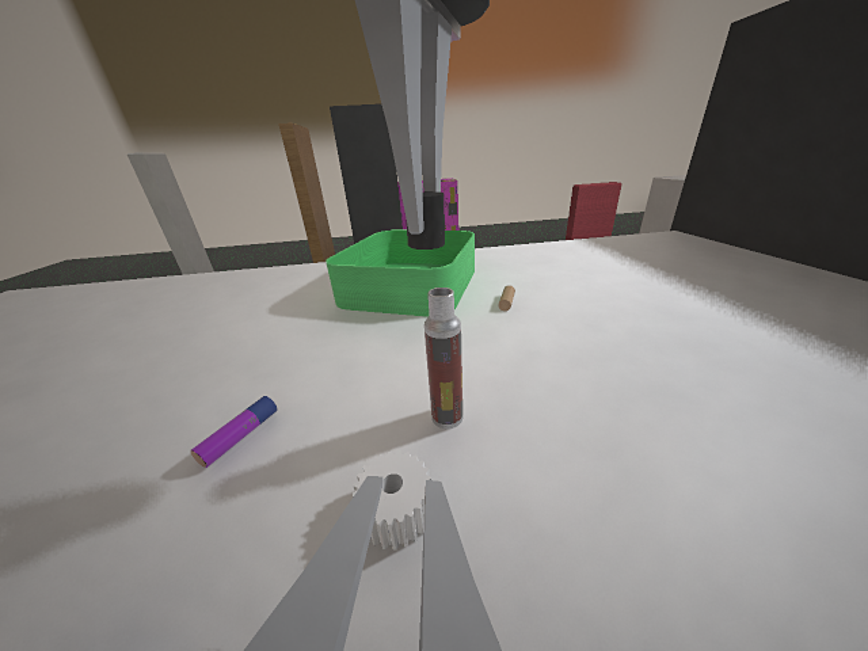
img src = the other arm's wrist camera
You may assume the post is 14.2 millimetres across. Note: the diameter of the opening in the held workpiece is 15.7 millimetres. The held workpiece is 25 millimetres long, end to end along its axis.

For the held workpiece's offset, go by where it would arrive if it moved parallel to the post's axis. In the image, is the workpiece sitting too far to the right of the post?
No
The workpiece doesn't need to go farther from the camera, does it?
No, it doesn't.
